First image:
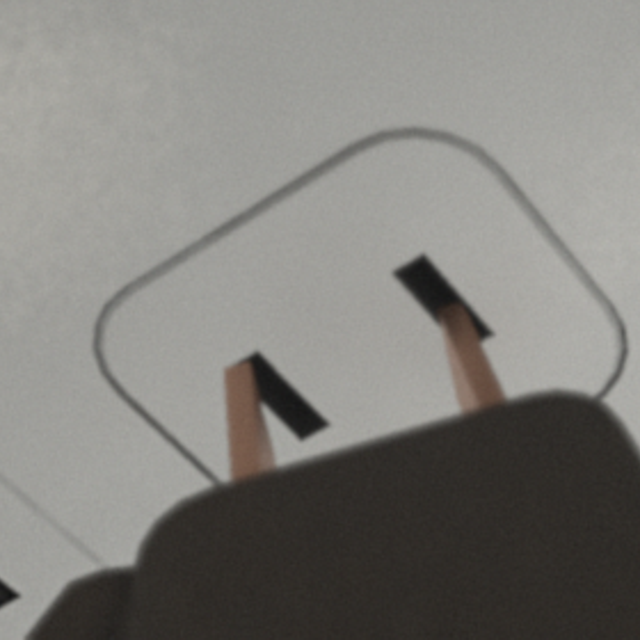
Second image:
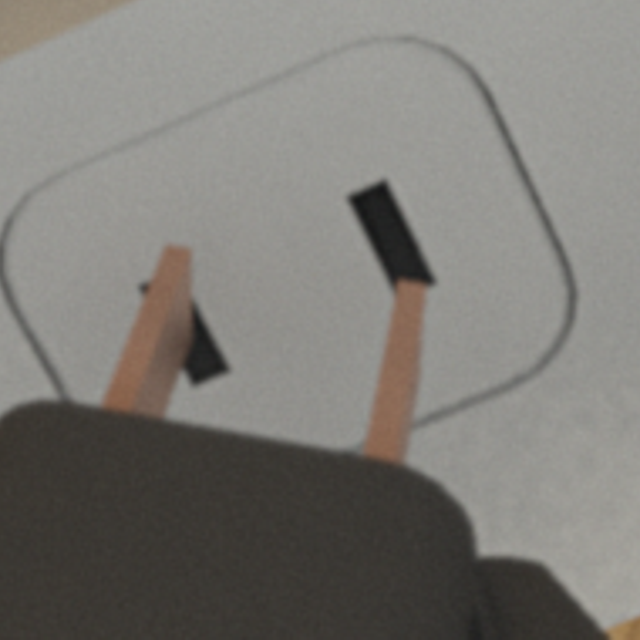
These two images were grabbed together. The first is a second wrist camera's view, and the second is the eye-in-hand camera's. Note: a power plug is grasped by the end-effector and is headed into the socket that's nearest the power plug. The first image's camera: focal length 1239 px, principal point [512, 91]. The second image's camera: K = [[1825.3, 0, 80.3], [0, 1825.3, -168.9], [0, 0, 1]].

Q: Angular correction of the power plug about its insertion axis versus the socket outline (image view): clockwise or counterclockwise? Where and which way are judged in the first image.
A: counterclockwise
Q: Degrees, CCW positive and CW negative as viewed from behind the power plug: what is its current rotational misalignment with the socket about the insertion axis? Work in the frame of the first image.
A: -26°
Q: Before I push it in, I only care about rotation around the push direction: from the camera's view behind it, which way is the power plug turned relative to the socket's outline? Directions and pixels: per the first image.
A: Clockwise
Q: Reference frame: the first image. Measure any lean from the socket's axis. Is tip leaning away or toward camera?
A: away
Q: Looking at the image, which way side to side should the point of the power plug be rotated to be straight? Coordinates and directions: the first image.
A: Right
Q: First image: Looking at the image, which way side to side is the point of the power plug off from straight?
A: Left
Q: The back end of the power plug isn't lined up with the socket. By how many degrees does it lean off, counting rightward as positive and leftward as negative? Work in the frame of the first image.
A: +12°
